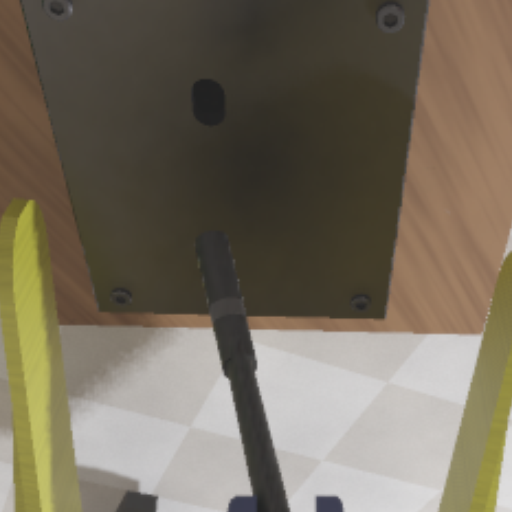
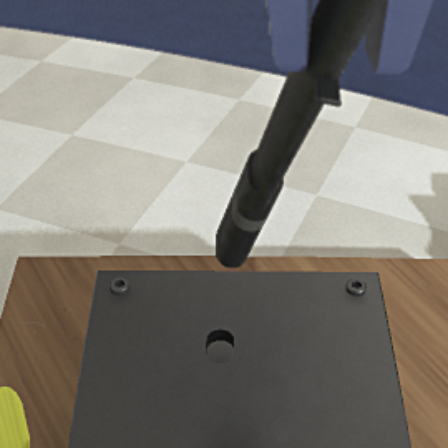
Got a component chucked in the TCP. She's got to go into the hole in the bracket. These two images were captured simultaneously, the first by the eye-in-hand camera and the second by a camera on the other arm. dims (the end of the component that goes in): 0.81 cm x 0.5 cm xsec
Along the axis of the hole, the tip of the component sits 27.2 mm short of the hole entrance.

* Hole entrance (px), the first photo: (208, 102)
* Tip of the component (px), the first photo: (211, 245)
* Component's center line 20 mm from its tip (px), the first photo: (240, 369)
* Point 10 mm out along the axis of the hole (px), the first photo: (204, 146)
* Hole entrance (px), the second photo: (220, 346)
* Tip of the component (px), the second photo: (230, 247)
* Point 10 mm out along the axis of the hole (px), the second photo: (219, 308)
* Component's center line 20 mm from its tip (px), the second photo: (266, 169)
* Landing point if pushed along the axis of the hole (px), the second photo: (229, 359)
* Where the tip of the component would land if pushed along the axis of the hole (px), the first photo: (220, 121)
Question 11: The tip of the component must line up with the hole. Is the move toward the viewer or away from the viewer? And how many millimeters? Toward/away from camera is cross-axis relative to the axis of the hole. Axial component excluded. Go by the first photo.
Toward, 3.1 mm
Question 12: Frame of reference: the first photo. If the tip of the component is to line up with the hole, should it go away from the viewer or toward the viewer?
Toward
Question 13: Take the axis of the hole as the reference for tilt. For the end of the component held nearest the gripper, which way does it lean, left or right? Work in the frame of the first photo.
right
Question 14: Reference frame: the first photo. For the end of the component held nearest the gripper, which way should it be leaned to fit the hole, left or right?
left
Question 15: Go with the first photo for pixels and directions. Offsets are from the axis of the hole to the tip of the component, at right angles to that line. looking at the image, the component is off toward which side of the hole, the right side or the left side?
the right side
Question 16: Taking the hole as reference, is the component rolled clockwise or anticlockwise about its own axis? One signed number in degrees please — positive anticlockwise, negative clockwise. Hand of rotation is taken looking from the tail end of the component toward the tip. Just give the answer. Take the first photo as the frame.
2
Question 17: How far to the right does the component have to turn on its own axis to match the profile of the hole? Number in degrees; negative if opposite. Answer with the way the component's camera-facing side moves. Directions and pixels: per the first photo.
2
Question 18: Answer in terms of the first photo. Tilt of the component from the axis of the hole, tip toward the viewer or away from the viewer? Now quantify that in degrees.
Toward, 14°
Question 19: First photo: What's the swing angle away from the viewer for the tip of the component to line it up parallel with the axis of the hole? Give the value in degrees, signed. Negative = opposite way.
14
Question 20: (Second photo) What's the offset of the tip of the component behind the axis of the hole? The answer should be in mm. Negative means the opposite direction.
-3.3
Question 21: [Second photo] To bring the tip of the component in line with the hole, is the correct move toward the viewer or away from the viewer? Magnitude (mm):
Away, 3.3 mm
